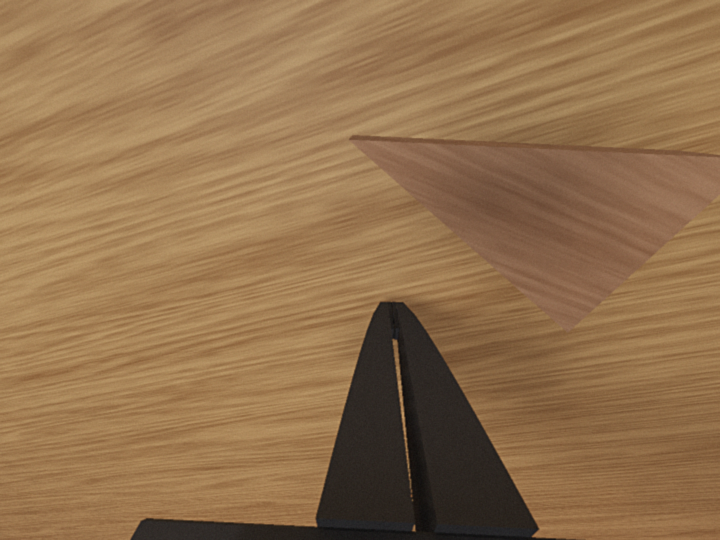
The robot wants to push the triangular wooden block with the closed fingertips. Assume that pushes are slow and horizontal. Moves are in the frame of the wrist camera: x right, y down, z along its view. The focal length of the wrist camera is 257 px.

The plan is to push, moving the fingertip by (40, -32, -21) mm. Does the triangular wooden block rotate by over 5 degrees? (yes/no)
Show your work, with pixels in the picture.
The push goes from (391, 306) to (513, 222).
In the picture, it goes mostly right.
The center of mass is at (539, 216). Projected to the push's height, it's at (532, 212).
The push's line passes through the center of mass.
Pushing right, through the center of mass, slides it with almost no turn.
Answer: no

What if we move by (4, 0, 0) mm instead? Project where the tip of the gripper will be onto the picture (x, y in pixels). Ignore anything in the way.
(400, 306)
